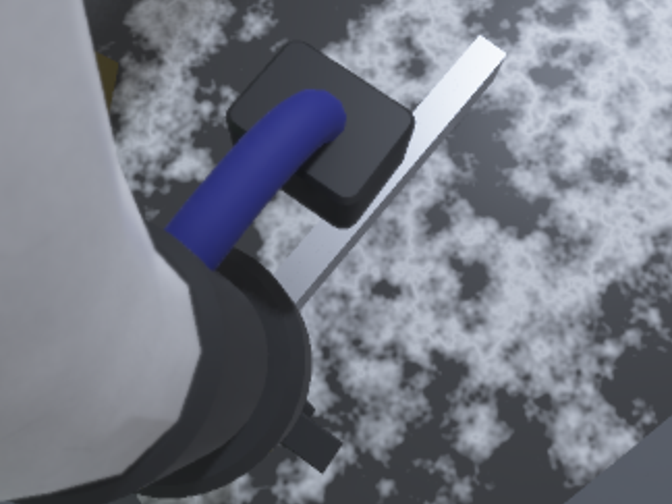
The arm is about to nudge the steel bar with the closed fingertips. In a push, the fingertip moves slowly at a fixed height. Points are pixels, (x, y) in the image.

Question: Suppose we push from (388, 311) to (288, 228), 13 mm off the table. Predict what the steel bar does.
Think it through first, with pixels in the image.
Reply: In the image, it goes mostly left.
The center of mass is at (380, 183).
The push's line passes below the center of mass.
Pushing left, below the center of mass, turns it clockwise.
Answer: It slides, and turns clockwise by about 25° (seen from above).
